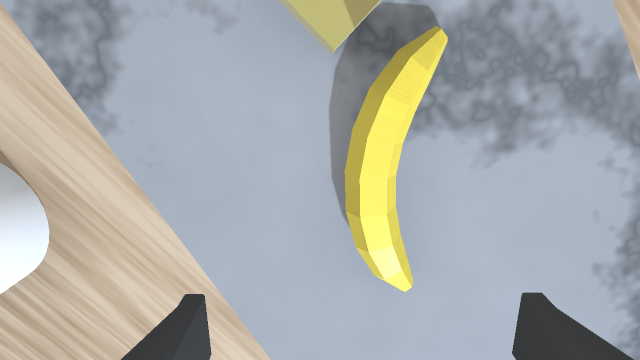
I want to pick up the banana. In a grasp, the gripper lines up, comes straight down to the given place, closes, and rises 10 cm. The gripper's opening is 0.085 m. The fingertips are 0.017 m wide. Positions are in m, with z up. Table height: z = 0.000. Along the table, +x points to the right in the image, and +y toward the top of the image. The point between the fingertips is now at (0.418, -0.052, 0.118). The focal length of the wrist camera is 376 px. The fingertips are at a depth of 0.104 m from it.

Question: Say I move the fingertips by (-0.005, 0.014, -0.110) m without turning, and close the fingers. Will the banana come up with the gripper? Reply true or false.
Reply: true

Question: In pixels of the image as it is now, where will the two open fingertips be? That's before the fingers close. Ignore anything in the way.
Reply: (255, 171) and (410, 170)

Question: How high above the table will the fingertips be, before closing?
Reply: 0.009 m
